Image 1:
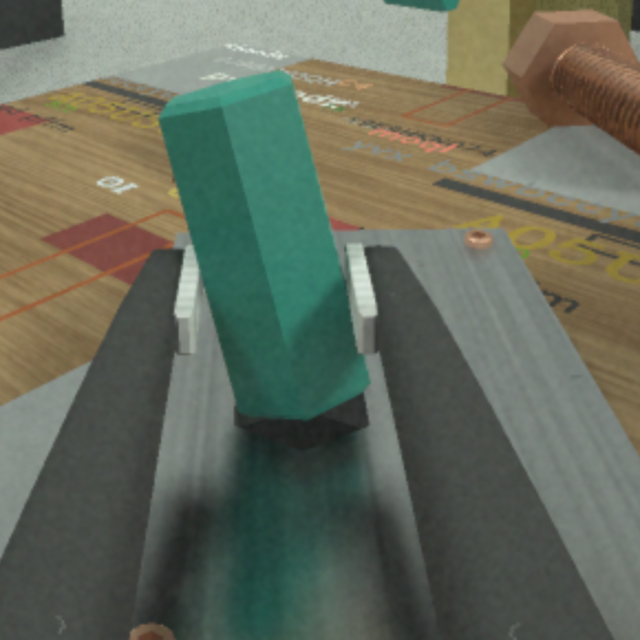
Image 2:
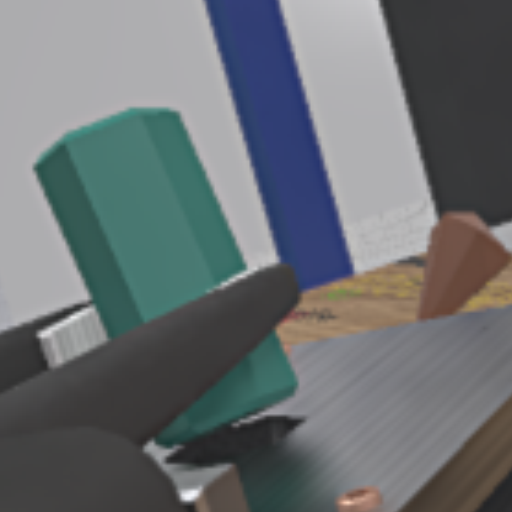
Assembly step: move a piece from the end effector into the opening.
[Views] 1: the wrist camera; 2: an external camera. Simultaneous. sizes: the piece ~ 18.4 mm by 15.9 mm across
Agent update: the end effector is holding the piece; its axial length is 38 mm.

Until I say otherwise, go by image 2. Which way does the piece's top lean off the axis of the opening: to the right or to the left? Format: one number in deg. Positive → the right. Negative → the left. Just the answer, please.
-7
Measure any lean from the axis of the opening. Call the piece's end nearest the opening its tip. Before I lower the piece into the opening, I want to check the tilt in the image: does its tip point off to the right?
Yes
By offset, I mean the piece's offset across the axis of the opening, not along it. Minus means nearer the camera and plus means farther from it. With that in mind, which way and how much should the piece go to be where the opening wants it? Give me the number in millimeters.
+1.1 mm
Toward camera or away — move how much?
1.1 mm away from the camera.
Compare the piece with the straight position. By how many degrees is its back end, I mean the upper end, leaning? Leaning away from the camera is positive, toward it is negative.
+15°
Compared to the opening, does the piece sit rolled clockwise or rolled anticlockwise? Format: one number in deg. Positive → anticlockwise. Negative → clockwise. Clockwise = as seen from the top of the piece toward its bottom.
0
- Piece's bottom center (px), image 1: (305, 389)
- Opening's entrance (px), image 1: (299, 402)
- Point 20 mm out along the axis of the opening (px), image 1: (297, 254)
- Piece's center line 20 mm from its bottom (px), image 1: (263, 233)
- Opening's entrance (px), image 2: (235, 439)
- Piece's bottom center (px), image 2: (231, 422)
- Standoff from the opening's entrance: 2.4 mm
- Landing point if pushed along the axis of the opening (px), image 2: (237, 440)
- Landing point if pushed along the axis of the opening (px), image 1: (305, 406)
